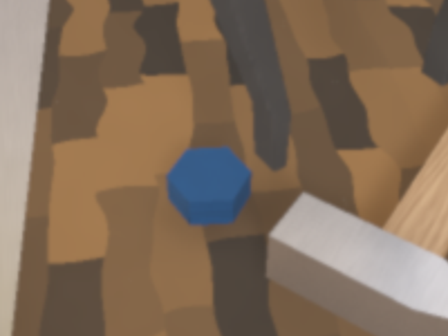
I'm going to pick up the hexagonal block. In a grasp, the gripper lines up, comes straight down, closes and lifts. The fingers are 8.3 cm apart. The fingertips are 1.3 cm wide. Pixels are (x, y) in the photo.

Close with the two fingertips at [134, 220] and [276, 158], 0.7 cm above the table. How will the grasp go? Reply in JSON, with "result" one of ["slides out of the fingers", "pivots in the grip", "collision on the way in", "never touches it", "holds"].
{"result": "holds"}
